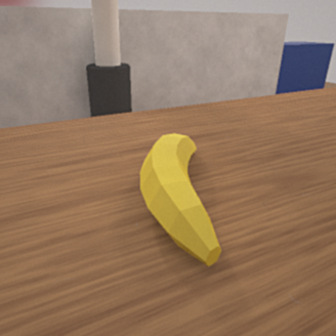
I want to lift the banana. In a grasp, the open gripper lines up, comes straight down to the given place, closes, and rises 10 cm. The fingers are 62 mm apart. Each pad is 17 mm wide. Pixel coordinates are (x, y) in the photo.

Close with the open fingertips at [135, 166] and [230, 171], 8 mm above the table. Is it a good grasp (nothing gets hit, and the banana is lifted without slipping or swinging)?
Yes
